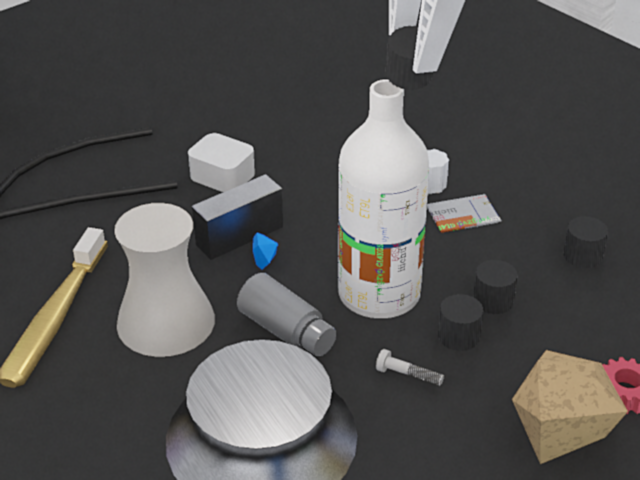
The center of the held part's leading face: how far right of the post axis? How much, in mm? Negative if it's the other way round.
10
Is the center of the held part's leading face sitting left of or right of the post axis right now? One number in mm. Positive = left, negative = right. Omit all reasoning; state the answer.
-10
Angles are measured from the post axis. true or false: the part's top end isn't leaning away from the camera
true
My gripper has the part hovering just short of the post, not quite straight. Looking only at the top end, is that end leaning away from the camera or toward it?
Toward the camera.
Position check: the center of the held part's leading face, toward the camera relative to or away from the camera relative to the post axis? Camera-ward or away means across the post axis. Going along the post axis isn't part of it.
Toward
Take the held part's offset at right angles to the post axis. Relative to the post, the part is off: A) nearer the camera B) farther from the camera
A
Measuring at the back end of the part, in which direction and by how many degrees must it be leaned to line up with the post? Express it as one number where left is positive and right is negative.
+2°
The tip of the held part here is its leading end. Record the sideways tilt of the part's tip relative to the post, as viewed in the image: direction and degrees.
Left, 2°
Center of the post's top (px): (386, 88)
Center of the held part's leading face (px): (408, 73)
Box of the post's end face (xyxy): [370, 79, 403, 97]
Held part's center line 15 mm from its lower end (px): (411, 50)
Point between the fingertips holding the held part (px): (412, 56)
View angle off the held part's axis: 46°
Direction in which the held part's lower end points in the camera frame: [-0.02, 0.61, 0.79]
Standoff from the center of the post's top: 12 mm
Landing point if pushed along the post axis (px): (407, 94)
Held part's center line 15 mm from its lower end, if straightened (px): (410, 46)
